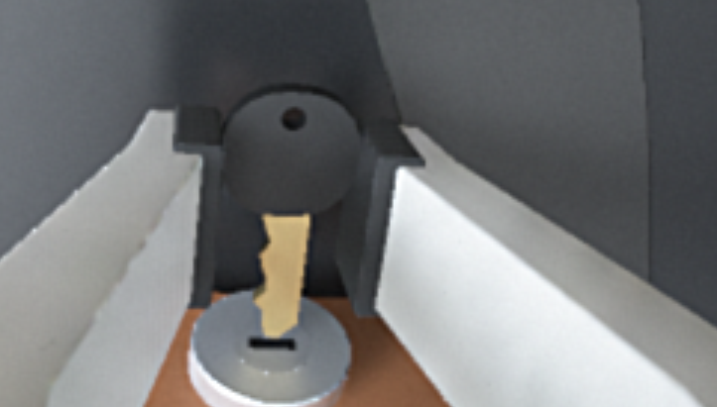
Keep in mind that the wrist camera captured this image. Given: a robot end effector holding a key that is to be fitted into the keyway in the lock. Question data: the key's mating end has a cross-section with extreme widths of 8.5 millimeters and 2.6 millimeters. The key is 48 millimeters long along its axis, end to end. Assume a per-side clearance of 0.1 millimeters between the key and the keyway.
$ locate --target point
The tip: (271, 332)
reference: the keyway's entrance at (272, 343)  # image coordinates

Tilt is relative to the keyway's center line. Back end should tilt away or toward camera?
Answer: toward

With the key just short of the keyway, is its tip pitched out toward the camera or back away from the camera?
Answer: Out toward the camera

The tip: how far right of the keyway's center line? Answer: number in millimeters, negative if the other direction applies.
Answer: -1
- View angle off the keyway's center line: 43.2 degrees
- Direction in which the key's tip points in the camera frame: [-0.04, 0.93, 0.35]
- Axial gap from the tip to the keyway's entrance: 3 mm
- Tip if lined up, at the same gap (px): (274, 331)
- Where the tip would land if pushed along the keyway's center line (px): (268, 344)
